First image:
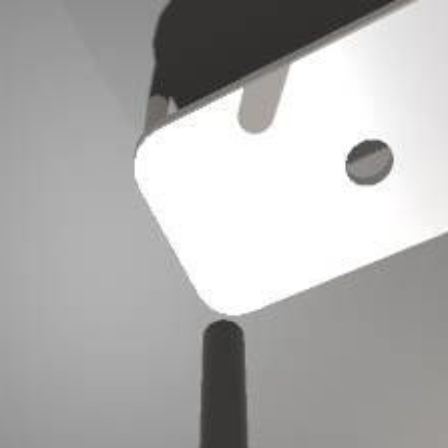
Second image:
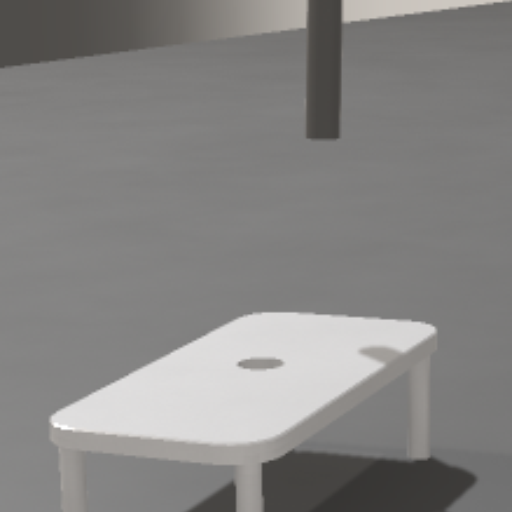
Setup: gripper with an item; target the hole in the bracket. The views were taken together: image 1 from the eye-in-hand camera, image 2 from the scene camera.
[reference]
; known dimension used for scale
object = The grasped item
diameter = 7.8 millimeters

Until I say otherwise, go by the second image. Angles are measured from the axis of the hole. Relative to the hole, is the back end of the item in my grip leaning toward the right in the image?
Yes

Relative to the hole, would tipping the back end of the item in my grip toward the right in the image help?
No

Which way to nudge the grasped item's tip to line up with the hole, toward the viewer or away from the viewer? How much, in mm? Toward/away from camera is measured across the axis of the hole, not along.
Toward, 30.9 mm

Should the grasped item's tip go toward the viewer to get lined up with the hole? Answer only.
Yes

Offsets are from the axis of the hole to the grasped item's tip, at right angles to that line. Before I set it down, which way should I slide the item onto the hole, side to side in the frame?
Left

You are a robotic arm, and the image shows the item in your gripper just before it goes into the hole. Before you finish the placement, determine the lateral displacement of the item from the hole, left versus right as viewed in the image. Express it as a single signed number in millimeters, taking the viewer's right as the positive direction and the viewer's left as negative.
+14.7 mm
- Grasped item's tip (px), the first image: [223, 337]
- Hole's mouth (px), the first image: [369, 163]
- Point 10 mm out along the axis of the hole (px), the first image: [376, 184]
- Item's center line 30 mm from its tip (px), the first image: [223, 441]
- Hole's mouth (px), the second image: [260, 363]
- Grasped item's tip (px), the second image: [322, 137]
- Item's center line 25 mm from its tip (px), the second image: [324, 21]
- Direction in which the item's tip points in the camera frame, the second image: [-0.01, 0.95, 0.32]
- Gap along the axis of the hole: 43.0 mm
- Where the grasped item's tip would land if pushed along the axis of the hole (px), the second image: [326, 327]
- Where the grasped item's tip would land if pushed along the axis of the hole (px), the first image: [220, 225]
